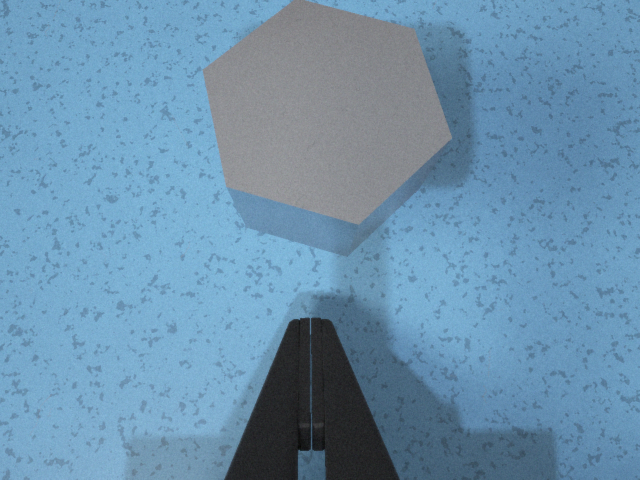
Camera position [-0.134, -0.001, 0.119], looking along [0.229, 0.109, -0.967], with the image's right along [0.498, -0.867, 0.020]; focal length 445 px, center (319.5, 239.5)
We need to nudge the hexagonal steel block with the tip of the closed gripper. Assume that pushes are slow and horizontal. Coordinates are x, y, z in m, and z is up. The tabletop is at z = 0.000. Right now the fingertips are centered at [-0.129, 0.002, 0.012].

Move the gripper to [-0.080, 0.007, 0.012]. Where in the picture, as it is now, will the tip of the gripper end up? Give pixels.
[388, 155]

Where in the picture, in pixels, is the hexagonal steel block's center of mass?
[323, 136]

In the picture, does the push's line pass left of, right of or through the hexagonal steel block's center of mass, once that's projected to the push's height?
Right of it

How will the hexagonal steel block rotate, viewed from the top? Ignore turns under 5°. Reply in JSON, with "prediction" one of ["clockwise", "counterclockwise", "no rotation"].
{"prediction": "counterclockwise"}
